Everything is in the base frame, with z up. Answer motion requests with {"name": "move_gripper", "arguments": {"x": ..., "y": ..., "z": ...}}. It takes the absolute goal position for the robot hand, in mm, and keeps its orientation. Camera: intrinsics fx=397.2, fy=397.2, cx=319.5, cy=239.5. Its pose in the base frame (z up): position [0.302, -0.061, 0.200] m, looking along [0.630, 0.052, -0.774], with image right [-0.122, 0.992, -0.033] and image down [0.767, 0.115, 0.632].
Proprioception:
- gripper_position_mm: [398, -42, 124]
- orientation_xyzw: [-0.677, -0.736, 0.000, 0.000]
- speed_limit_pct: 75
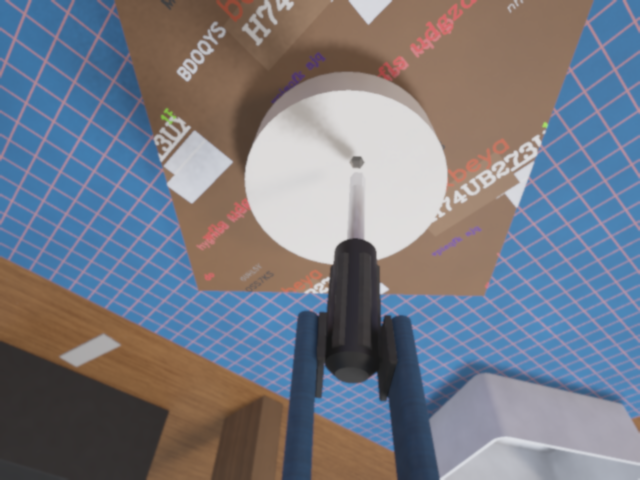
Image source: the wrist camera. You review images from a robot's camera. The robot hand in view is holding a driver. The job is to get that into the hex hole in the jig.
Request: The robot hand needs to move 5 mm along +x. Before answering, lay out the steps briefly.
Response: Now at [398, -42, 124]
Move by [5, 0, 0]
x: 398 + 5 = 403
y: -42 + 0 = -42
z: 124 + 0 = 124
Answer: {"name": "move_gripper", "arguments": {"x": 403, "y": -42, "z": 124}}
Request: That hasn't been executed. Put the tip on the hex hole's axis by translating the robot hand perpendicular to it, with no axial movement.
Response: {"name": "move_gripper", "arguments": {"x": 397, "y": -42, "z": 124}}
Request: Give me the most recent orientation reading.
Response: [-0.677, -0.736, 0.000, 0.000]
